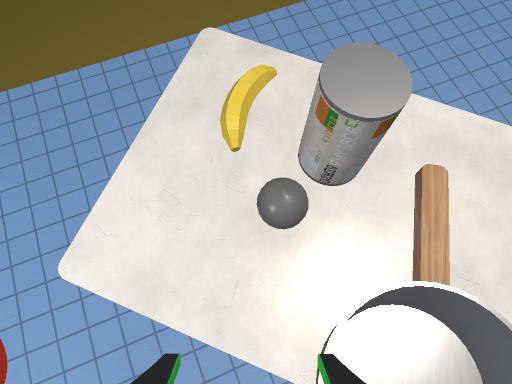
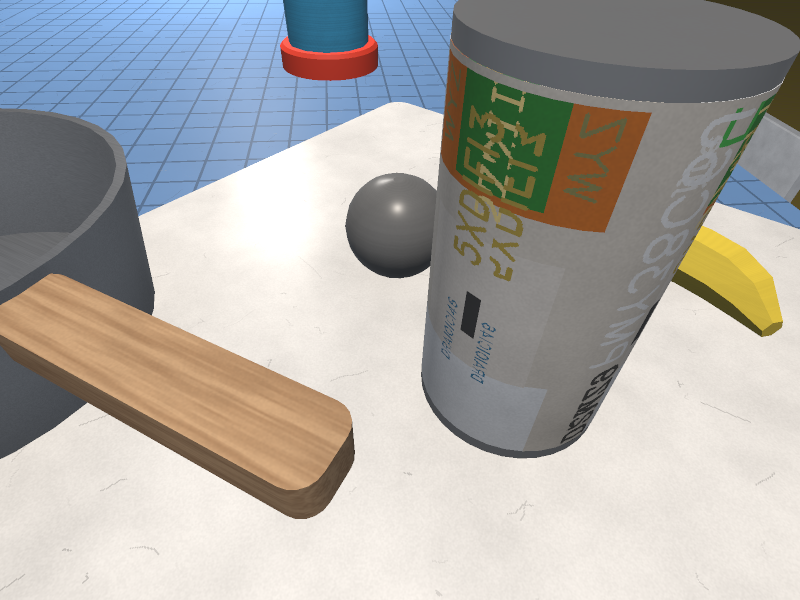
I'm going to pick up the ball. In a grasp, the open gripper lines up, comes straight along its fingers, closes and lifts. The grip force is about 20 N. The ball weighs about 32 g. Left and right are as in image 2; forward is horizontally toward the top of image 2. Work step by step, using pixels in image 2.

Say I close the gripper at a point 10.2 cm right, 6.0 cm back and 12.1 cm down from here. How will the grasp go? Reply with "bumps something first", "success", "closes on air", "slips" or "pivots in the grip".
Open fingertips: (362, 262) and (404, 187)
Their height above the table: 2.5 cm
Way in: clear.
The fingers overlap it by 1.9 cm from their tips.
Width at the pads: 4.4 cm
Once gripped, the pads press on it about 15° from head-on.
Weight: about 32 g
Center of mass: (397, 226)
The pads can hold that.
Answer: success
